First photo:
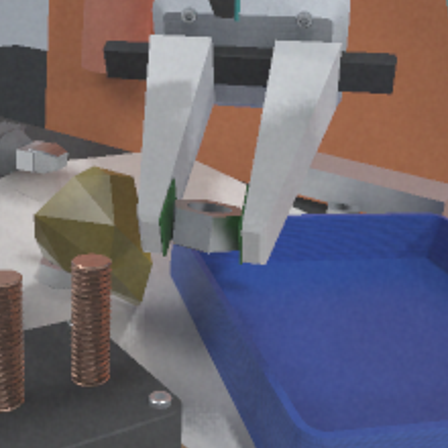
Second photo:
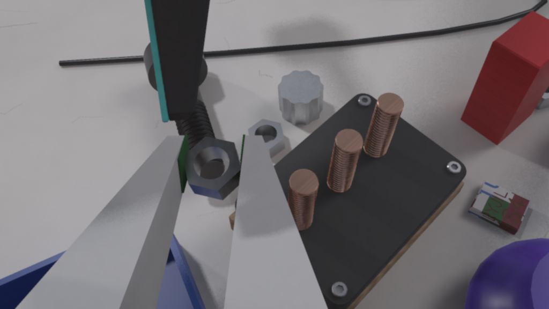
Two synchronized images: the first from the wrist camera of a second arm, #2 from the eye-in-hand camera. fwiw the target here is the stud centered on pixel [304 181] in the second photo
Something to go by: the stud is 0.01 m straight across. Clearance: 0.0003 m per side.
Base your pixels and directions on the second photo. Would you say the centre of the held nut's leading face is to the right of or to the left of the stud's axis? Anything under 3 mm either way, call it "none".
Left
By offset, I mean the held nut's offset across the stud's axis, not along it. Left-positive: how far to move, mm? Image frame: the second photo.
-27.7 mm
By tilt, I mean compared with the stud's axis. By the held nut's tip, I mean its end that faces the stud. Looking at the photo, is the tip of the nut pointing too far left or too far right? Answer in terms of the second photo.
It's pointing too far right.
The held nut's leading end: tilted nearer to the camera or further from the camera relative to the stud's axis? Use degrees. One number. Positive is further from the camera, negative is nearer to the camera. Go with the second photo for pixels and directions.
5
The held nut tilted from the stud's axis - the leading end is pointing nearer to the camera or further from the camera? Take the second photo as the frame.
Further
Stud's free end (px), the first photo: [91, 260]
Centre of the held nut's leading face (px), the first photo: [204, 242]
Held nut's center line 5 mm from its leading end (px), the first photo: [207, 222]
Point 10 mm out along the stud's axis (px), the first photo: [91, 221]
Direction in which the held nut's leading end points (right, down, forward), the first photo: [-0.13, 0.98, 0.15]
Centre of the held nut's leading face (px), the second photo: [216, 173]
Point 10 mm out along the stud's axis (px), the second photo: [305, 166]
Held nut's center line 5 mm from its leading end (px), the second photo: [213, 167]
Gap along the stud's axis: 7.1 mm
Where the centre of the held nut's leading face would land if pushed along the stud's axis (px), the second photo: [219, 184]
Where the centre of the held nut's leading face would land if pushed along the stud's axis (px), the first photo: [203, 270]
